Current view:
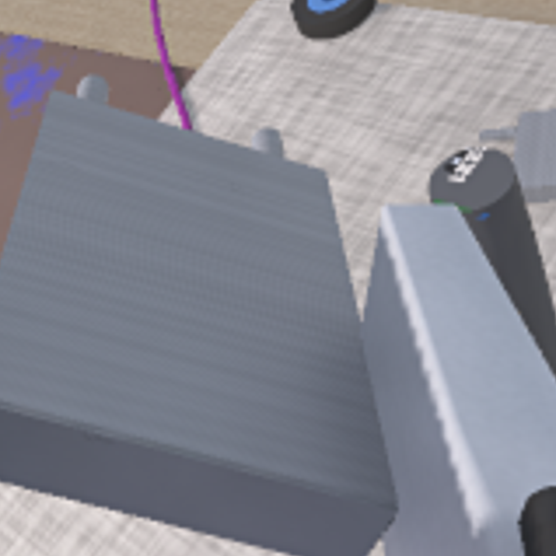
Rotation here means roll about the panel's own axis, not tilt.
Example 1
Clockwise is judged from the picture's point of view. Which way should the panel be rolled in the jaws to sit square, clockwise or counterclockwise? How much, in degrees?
17.0° counterclockwise

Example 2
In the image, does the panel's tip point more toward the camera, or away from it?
Away

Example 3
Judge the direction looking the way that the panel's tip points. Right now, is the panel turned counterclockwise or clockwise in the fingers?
Clockwise
